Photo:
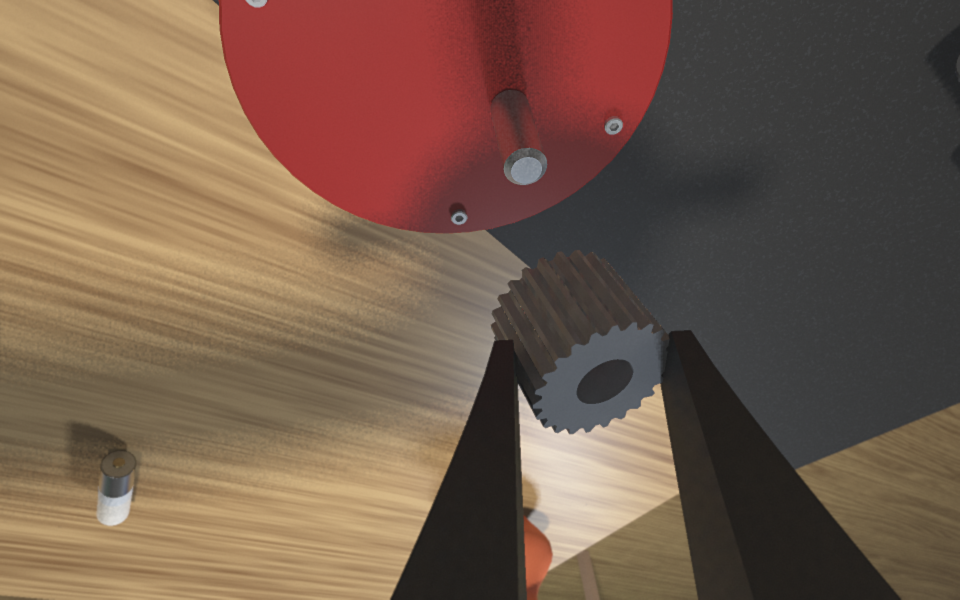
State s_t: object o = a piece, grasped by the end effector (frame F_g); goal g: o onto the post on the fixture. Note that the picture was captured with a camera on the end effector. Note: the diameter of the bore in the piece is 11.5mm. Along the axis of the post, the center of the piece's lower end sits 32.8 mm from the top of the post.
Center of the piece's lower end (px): [554, 306]
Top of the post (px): [526, 170]
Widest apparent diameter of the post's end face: 31 px
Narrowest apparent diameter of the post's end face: 25 px
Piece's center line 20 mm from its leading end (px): [599, 374]
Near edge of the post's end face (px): [523, 157]
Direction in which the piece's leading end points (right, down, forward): [-0.33, -0.61, 0.72]
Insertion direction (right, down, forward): [-0.11, -0.72, 0.69]
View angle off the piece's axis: 49°
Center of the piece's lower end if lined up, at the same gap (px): [552, 267]
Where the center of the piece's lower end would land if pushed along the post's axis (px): [529, 208]
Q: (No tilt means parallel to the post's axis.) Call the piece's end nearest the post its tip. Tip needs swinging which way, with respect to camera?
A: Toward the camera.
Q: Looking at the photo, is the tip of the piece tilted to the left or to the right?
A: To the left.
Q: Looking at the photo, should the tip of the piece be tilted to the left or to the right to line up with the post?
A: To the right.
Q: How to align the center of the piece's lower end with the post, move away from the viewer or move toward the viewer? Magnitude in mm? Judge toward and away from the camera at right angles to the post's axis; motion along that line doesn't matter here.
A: Toward, 11.3 mm
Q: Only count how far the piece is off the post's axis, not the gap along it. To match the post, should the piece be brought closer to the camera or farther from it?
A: Closer
